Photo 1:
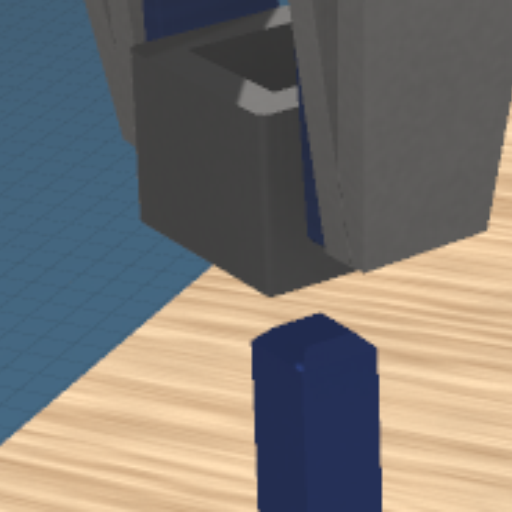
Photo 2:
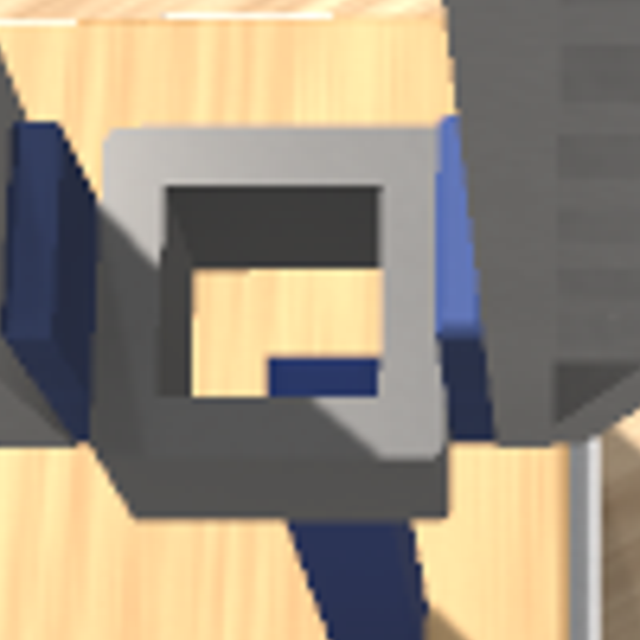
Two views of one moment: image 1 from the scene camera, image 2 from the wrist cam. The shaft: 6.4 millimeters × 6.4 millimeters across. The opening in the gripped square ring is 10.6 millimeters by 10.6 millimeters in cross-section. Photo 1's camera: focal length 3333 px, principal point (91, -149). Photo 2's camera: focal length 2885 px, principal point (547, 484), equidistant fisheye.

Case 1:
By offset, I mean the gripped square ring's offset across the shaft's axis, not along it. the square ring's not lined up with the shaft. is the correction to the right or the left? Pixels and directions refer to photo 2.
to the right

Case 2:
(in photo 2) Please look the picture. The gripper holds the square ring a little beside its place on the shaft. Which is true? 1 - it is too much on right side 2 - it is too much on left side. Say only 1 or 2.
2

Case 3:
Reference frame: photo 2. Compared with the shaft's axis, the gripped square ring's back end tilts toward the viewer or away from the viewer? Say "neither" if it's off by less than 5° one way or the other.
neither

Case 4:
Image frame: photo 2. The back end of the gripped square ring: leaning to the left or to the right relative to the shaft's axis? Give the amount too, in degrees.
0°

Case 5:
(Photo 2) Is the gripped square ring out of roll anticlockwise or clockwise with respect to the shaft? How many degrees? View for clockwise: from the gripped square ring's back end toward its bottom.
0°
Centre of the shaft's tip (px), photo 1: (313, 329)
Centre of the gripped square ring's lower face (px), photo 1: (301, 229)
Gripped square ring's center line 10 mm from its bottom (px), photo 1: (296, 96)
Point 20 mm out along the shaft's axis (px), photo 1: (303, 62)
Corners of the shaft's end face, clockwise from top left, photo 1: (272, 327), (320, 312), (354, 331), (305, 346)
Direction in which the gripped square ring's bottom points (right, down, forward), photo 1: [0.06, 0.96, 0.29]
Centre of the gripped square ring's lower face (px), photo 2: (292, 366)
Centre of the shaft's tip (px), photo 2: (321, 404)
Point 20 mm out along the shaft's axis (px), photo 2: (290, 289)
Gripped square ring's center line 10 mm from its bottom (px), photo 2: (275, 308)
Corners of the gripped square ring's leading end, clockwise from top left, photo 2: (139, 215), (455, 214), (452, 523), (127, 523)
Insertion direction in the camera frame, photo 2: [0.00, 0.25, 0.97]
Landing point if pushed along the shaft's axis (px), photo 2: (303, 405)
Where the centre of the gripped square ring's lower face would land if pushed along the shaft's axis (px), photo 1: (305, 324)
